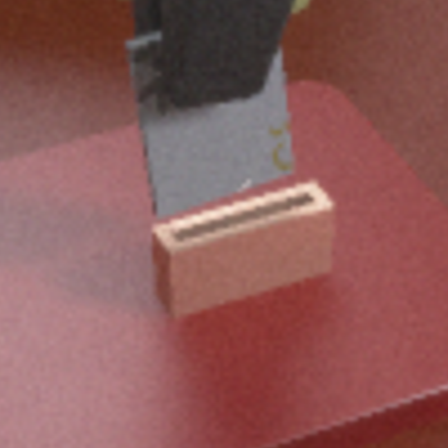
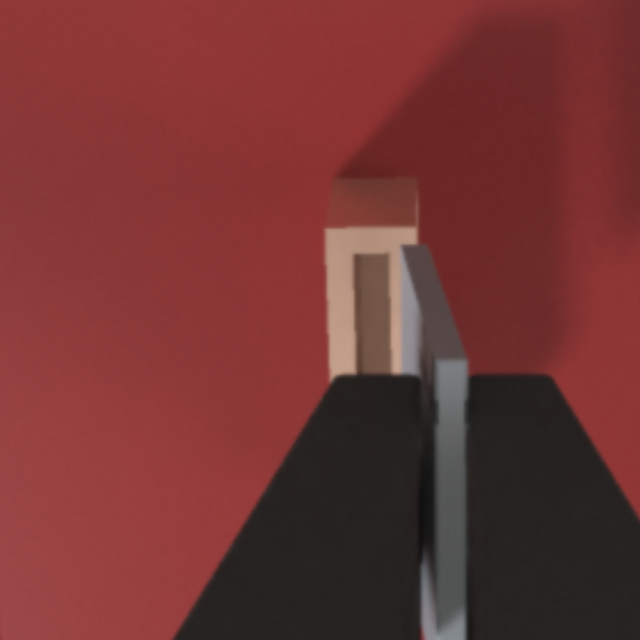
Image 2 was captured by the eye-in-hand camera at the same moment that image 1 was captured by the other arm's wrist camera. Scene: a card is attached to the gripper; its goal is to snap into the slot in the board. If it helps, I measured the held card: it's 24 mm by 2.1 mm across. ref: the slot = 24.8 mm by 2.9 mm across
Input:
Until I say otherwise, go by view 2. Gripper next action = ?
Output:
Tilt the card's rear end 4.8 degrees left and 4.8 degrees away from the camera, pivoting on its leading end. Move the card 3 mm left and 2 mm away from the camera. Then slide it straight in.
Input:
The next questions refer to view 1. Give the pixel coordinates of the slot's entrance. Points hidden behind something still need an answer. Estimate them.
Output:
(244, 216)
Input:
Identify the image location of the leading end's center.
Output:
(224, 193)
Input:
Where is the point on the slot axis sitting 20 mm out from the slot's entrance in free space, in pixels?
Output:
(244, 115)
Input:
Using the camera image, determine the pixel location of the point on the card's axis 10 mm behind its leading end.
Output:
(217, 141)
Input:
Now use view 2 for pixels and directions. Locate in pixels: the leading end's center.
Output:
(414, 389)
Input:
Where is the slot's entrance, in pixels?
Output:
(374, 397)
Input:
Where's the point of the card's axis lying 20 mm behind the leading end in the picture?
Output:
(436, 473)
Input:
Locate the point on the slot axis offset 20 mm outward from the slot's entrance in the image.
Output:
(366, 500)
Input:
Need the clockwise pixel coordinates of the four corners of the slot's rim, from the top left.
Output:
(352, 253), (389, 253), (395, 535), (360, 535)
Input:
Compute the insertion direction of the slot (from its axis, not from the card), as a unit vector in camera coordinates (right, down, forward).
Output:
[0.00, -0.38, 0.92]
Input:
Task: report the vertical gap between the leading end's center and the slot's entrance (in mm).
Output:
3
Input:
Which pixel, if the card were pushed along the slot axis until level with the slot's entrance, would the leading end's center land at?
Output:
(415, 375)
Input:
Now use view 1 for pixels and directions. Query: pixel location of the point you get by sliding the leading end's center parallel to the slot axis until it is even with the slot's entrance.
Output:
(224, 208)
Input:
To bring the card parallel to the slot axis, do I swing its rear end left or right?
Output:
Right
